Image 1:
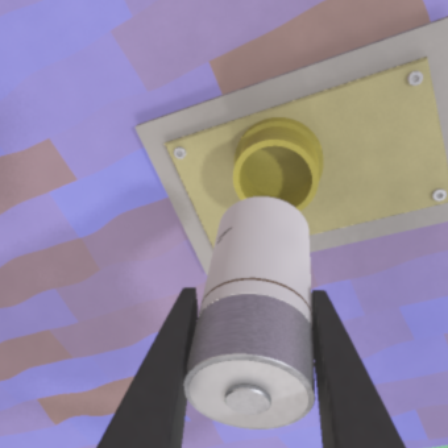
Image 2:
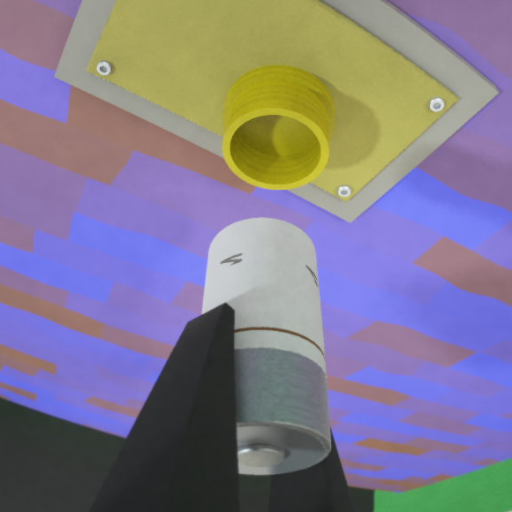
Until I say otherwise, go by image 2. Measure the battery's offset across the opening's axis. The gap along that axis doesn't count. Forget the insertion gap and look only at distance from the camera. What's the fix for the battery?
Move it toward the camera.

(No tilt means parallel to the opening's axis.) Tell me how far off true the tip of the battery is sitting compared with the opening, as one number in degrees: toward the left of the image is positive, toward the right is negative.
4.3°

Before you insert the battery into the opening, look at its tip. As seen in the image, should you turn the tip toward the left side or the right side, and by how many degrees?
The right side, 4.3 degrees

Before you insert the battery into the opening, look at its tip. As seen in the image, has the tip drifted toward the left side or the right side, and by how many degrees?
The left side, 4.3 degrees

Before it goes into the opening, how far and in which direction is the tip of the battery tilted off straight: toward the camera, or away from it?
7.0° away from the camera

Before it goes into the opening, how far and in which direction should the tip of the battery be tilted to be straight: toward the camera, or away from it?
7.0° toward the camera
